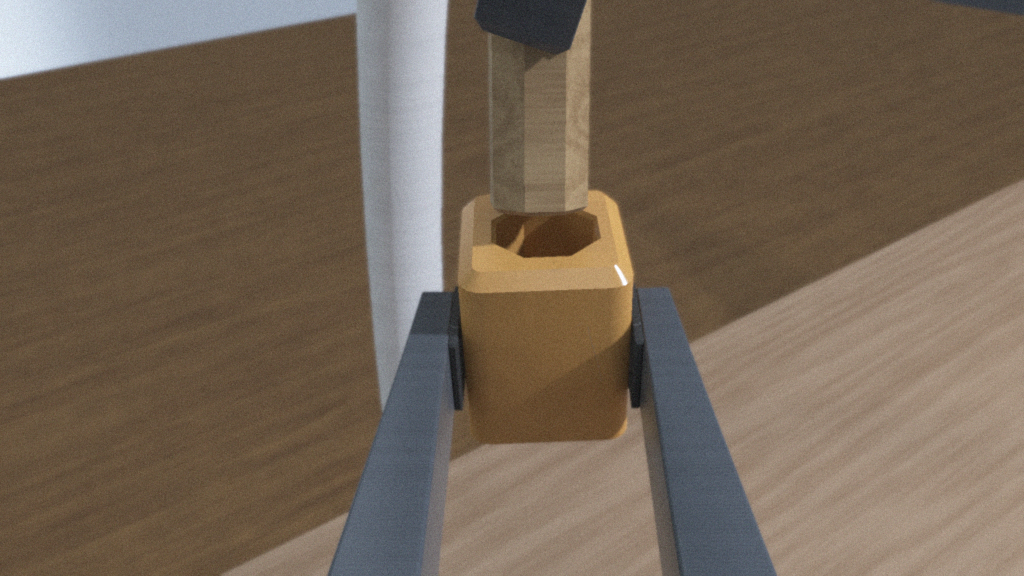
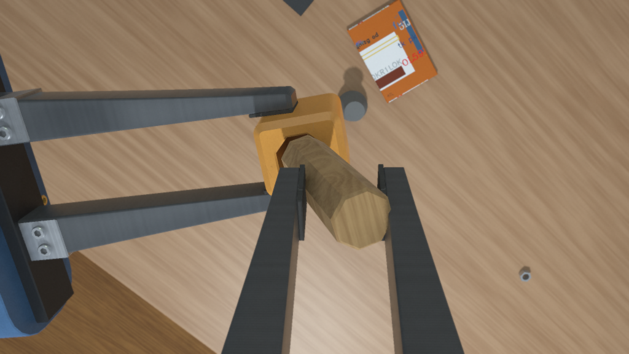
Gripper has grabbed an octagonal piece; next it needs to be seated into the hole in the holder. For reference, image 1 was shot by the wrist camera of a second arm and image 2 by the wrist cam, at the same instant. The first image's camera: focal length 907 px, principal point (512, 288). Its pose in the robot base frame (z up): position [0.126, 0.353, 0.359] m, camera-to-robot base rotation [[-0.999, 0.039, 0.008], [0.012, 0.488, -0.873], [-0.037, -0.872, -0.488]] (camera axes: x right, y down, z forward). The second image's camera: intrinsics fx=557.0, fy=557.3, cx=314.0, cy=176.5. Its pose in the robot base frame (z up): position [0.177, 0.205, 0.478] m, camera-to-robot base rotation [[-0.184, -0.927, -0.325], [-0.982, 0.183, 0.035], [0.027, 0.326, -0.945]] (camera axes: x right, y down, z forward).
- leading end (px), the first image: (538, 208)
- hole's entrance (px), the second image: (301, 159)
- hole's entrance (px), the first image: (544, 228)
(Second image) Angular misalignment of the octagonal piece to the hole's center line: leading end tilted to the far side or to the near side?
far side
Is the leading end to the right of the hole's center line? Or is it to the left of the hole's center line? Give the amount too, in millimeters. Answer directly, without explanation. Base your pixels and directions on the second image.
1.1 mm right
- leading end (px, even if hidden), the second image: (304, 158)
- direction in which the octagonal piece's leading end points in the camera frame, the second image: [-0.27, -0.30, 0.91]
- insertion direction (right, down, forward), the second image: [0.04, -0.34, 0.94]
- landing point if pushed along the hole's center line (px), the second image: (305, 155)
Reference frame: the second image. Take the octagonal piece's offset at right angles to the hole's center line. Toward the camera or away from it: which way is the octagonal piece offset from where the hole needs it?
Toward
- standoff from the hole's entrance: 3.1 mm
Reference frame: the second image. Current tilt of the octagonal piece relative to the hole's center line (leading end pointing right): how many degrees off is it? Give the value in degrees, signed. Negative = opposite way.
-18
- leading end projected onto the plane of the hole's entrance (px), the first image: (538, 224)
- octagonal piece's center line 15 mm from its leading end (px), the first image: (538, 117)
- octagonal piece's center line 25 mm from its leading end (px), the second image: (326, 181)
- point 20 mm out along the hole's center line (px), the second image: (297, 178)
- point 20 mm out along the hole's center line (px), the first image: (542, 117)
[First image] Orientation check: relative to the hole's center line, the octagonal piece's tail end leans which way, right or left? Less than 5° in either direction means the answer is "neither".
neither
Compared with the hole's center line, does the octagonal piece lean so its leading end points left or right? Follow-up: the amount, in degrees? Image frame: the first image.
1° left
